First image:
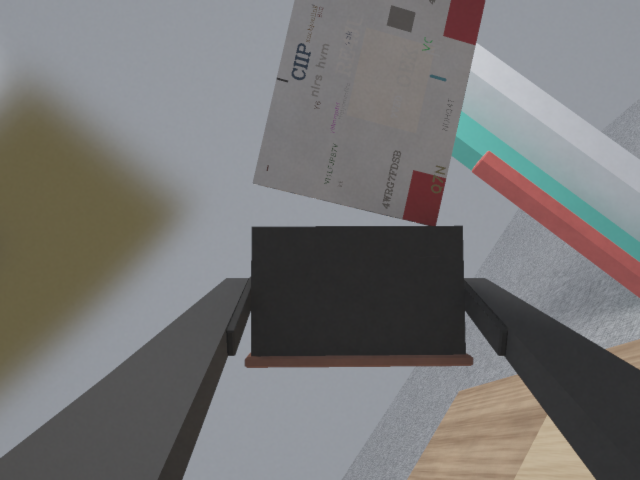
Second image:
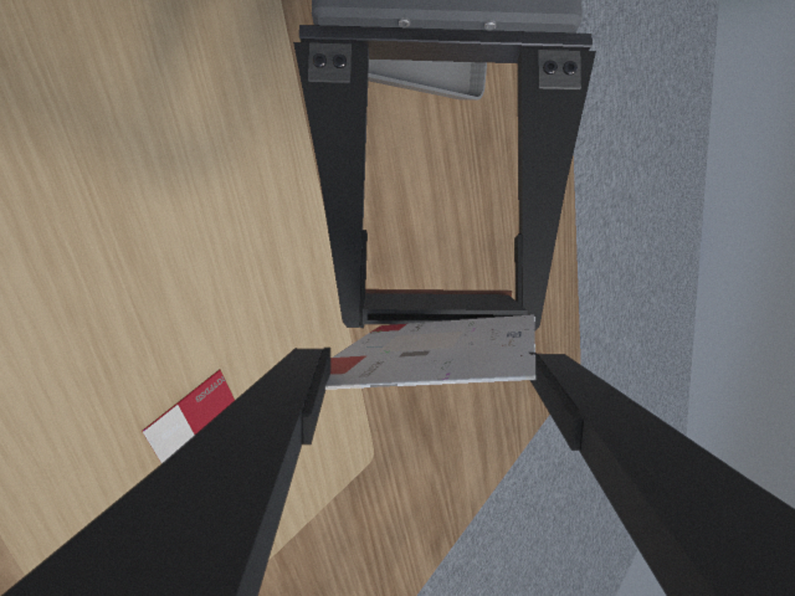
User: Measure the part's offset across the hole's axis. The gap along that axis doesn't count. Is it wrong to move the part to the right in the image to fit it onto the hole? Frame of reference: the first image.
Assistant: No
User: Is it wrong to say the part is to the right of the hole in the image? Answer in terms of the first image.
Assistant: Yes
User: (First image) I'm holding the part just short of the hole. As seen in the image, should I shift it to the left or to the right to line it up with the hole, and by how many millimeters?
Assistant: To the right, 3.0 mm
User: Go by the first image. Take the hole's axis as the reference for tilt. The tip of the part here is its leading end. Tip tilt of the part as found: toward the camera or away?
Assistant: As found, the tip is tilted 2° away from the camera.
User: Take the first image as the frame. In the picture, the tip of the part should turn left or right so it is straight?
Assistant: right
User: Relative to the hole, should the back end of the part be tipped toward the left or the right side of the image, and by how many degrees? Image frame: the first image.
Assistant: Toward the left side, 13 degrees
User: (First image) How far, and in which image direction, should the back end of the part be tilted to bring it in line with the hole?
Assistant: 13° to the left
